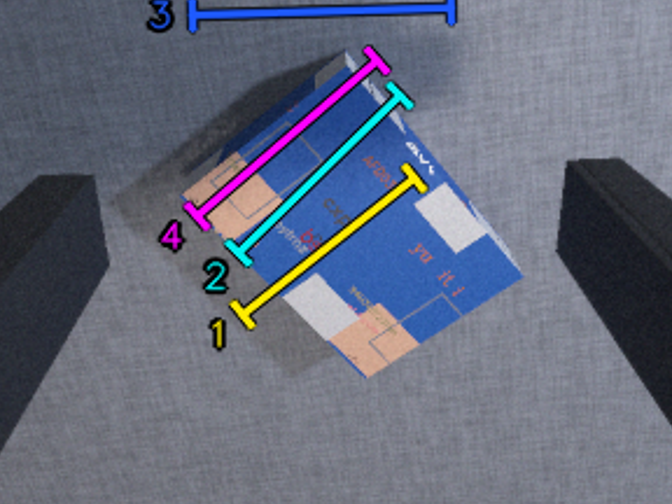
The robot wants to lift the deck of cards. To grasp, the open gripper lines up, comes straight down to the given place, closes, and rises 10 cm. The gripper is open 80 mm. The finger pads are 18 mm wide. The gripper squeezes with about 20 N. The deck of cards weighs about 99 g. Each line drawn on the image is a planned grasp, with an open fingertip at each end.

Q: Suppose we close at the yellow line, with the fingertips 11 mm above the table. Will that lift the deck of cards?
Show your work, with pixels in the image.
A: Open fingertips: (242, 314) and (414, 178)
Way in: a finger hits the deck of cards at (401, 169).
Answer: No
